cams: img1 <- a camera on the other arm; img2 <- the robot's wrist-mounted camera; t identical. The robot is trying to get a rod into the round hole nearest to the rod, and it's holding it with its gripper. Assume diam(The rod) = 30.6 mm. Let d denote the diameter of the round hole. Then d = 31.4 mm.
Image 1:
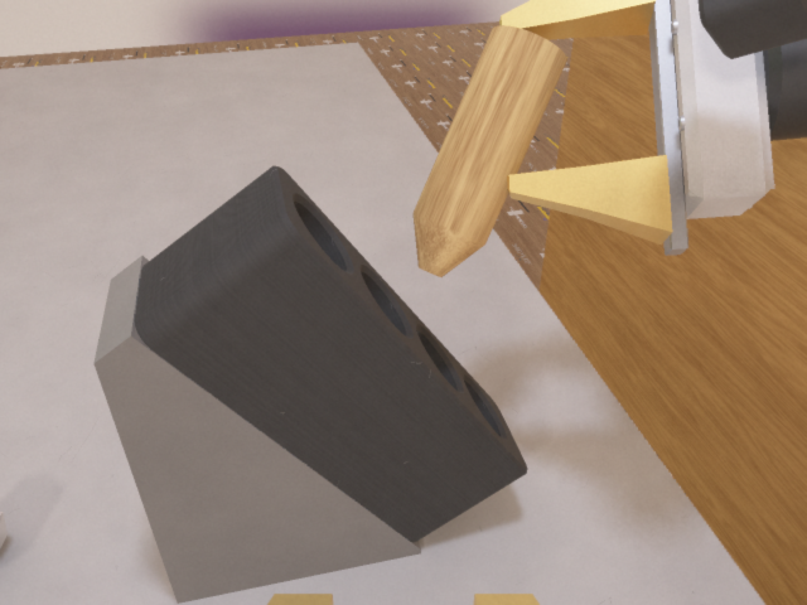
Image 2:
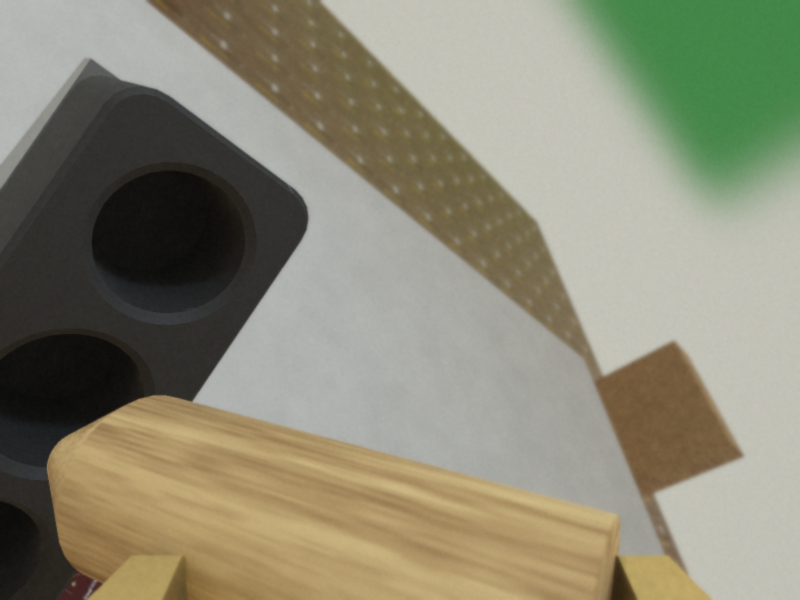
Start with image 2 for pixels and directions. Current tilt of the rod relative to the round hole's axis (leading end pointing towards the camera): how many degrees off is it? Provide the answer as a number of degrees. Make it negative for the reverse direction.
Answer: -6
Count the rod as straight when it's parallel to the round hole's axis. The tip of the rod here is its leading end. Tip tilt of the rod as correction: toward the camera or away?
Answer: As correction, the tip should be tilted 6° toward the camera.
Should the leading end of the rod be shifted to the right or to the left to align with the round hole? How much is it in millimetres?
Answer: 0.4 mm right
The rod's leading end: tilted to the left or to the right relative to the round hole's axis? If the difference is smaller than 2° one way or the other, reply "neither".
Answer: Left
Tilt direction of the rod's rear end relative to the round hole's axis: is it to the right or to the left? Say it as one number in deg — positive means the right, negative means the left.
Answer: 31
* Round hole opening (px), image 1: x=387, y=301
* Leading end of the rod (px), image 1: x=430, y=272
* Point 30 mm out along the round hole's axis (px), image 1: x=449, y=257
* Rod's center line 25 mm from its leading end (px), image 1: x=456, y=213
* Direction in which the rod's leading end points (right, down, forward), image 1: [-0.40, 0.91, 0.09]
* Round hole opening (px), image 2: x=66, y=406
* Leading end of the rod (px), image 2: x=73, y=459
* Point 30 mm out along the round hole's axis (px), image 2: x=80, y=488
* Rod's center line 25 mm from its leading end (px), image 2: x=170, y=495
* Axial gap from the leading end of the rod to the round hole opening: 20.5 mm
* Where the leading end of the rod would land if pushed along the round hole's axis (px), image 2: x=64, y=407
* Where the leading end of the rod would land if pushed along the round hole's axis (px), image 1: x=387, y=302
